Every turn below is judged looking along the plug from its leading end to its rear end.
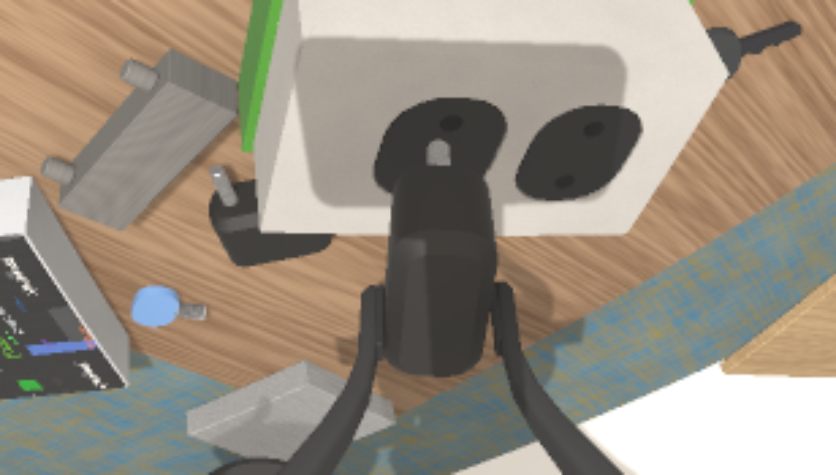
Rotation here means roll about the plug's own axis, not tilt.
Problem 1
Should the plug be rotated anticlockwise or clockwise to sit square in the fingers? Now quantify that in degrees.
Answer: 7° clockwise
